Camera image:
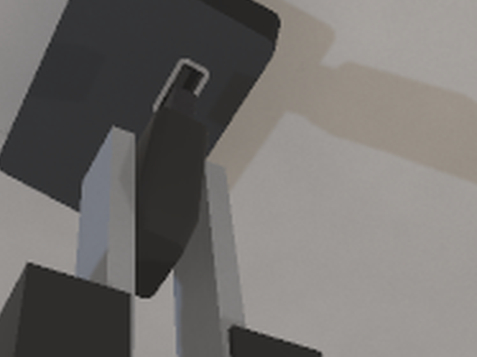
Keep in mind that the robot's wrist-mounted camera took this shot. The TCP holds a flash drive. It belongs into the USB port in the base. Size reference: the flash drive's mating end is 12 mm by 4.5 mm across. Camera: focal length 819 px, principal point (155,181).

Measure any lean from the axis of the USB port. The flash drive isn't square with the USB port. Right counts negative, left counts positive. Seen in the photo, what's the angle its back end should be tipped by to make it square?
5.9°
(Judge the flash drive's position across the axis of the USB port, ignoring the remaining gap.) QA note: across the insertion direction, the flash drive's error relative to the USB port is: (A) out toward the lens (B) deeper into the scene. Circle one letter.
A
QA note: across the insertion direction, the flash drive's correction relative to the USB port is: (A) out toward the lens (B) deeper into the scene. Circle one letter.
B
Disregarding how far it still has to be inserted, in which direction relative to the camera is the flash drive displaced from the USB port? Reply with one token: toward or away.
toward
